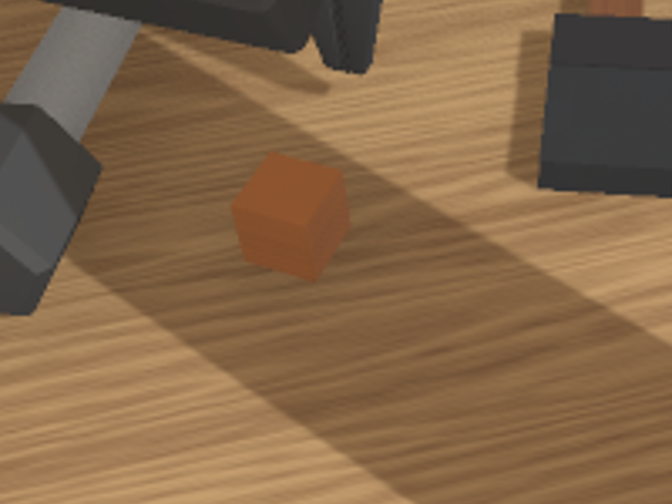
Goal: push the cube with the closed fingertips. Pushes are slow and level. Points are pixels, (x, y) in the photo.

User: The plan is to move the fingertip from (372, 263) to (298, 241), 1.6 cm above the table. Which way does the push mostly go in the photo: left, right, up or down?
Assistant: left

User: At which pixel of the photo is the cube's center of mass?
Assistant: (292, 216)

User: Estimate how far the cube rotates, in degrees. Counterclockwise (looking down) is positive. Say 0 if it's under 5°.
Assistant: -29
